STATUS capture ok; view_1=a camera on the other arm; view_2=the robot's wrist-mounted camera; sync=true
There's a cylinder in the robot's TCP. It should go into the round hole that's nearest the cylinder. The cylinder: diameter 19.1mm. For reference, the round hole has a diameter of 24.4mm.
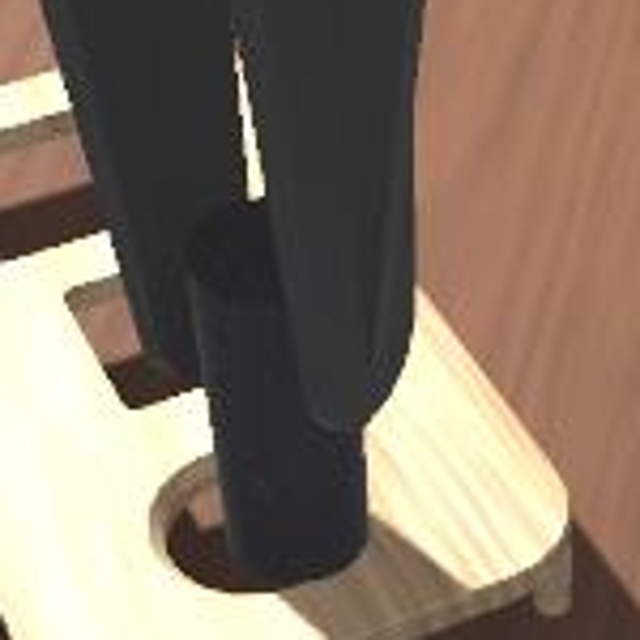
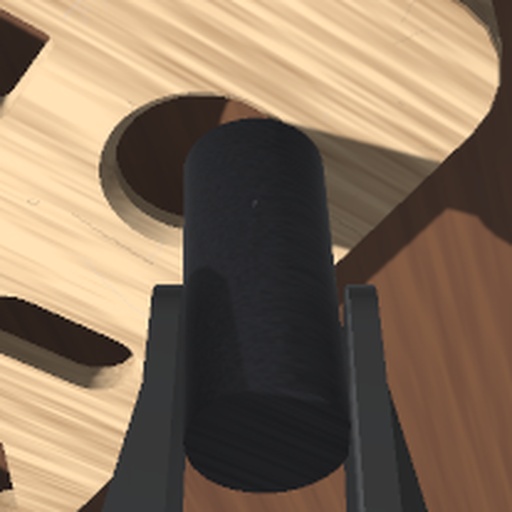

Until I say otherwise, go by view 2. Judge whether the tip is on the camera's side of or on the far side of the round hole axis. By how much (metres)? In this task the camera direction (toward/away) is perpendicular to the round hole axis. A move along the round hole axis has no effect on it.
Camera's side, 0.001 m
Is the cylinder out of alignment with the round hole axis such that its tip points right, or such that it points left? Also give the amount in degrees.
Left, 1 degree
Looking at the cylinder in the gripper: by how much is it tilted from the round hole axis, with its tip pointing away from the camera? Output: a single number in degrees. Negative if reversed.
0
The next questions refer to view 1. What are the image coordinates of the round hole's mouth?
(251, 517)
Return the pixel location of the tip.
(298, 529)
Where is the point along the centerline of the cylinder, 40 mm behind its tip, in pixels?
(274, 294)
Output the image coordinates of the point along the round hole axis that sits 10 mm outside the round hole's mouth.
(243, 463)
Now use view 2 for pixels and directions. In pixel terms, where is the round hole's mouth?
(203, 175)
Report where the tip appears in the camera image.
(253, 173)
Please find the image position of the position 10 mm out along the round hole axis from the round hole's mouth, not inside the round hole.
(202, 225)
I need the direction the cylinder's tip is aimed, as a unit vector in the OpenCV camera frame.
[-0.04, -0.73, 0.69]
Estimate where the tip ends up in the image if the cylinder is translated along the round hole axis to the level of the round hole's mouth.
(253, 171)
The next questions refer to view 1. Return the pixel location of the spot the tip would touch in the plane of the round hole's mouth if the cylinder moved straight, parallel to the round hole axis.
(298, 531)
